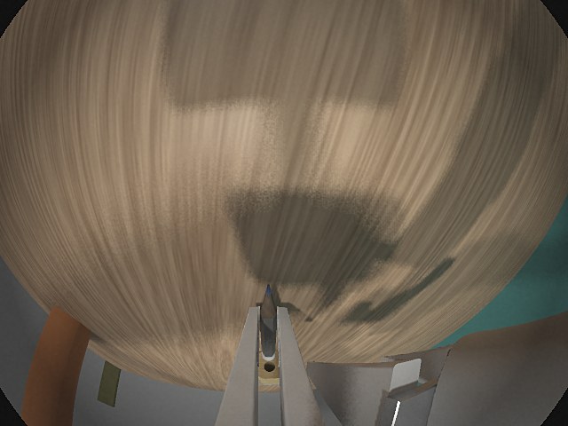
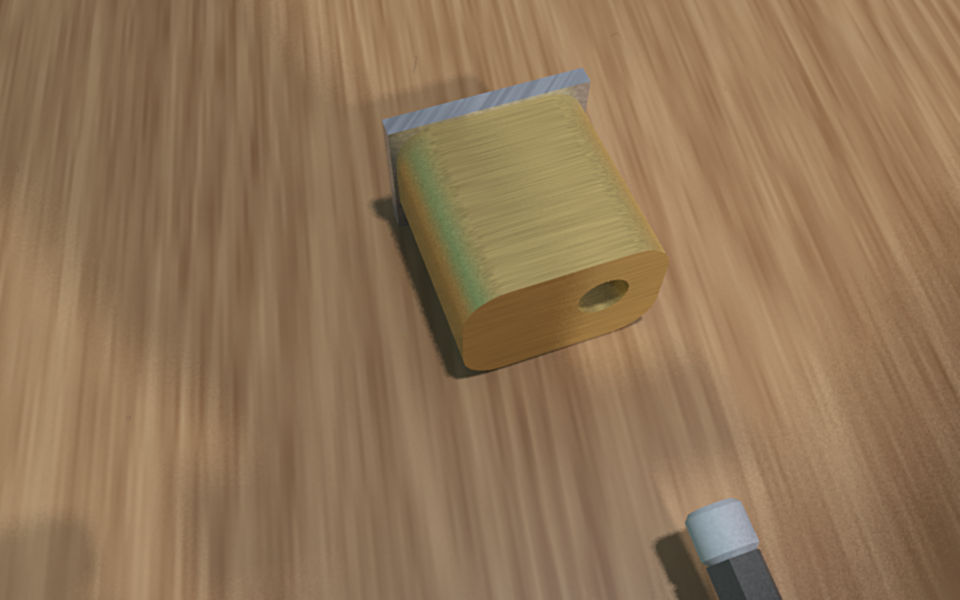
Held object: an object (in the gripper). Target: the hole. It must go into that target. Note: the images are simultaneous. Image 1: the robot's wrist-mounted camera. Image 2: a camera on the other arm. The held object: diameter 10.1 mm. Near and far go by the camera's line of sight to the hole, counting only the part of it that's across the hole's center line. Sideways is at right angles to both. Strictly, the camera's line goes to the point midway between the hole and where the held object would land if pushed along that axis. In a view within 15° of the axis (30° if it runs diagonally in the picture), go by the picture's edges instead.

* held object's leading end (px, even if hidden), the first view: [268, 355]
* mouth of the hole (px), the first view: [269, 366]
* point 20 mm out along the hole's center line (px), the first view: [269, 362]
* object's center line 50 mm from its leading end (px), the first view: [268, 326]
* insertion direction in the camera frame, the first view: [-0.04, 0.82, 0.58]
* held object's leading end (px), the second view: [710, 506]
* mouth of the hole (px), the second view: [603, 296]
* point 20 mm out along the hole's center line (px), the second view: [648, 384]
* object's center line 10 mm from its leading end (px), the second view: [735, 565]
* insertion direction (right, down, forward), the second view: [-0.34, -0.81, 0.48]
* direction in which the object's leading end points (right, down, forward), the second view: [-0.32, -0.86, 0.39]
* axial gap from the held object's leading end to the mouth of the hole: 44 mm
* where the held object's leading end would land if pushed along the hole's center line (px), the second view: [602, 296]
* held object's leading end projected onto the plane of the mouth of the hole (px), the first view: [269, 366]

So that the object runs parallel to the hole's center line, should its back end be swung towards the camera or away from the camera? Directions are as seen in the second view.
towards

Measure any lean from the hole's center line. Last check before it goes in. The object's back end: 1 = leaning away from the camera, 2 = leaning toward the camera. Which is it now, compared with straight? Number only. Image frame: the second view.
1

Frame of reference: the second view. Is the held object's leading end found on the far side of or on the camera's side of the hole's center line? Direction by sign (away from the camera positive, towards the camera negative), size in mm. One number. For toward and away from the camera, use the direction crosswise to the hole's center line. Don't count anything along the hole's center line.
0

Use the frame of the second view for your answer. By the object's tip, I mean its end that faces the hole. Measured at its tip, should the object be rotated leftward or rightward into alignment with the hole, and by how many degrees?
Leftward, 4°

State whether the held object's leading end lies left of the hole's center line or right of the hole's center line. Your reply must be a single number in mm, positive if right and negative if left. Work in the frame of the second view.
0
